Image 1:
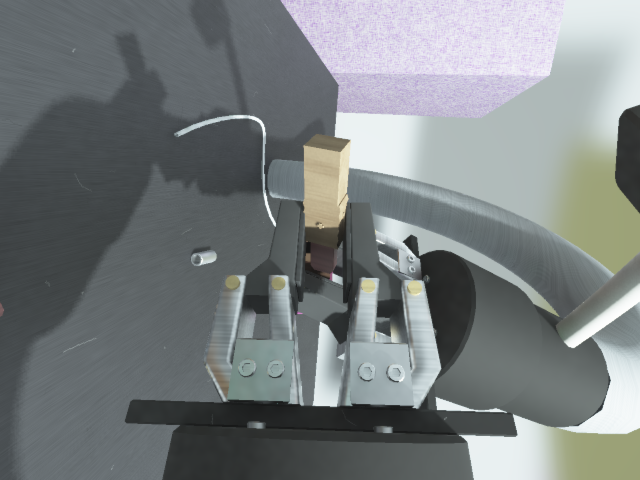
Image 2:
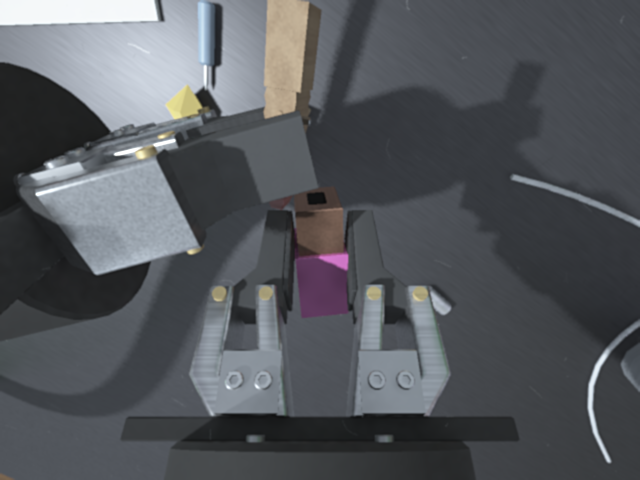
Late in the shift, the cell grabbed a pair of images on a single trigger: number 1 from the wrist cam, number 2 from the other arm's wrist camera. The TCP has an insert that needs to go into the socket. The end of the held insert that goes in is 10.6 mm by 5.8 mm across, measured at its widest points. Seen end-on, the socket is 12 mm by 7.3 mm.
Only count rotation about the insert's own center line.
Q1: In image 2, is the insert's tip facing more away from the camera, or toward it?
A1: away
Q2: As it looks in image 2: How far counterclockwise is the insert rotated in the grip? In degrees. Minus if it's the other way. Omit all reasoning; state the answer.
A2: -20
